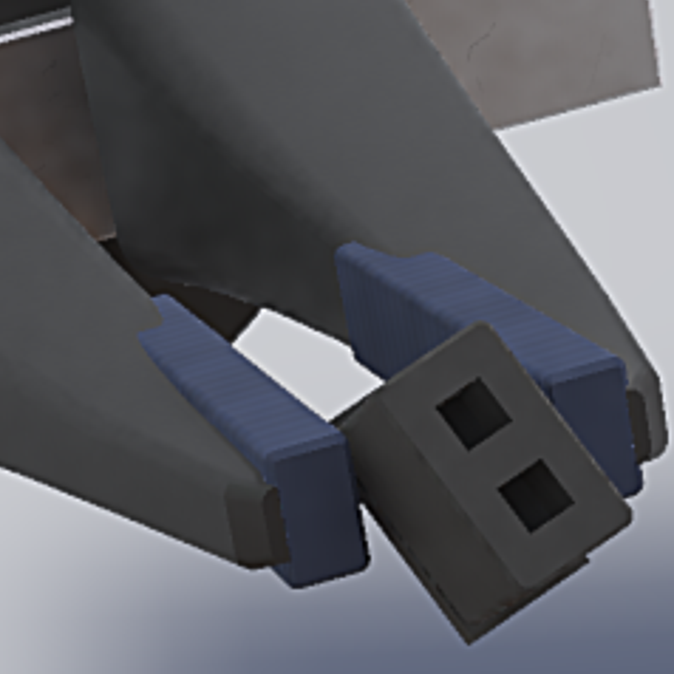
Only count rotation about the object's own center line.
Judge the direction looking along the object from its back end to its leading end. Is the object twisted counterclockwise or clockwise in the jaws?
Clockwise
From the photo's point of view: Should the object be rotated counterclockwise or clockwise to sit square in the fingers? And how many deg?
Clockwise, 19°
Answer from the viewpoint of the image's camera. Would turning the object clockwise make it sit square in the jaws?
Yes
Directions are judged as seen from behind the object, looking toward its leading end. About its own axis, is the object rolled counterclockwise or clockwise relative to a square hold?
Clockwise
